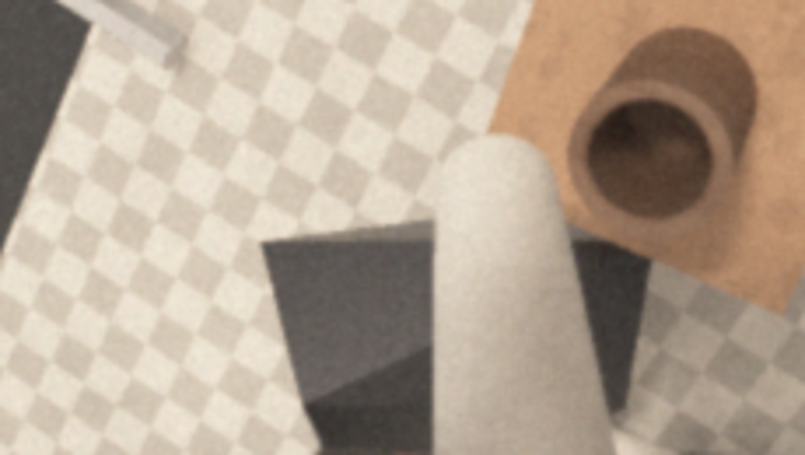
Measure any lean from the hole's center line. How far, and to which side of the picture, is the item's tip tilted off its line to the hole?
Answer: 18° to the left

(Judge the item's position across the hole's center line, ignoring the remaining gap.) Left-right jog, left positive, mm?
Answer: -10.6 mm

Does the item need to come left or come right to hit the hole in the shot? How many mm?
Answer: Right, 10.6 mm

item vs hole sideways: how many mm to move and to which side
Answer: 10.6 mm, right
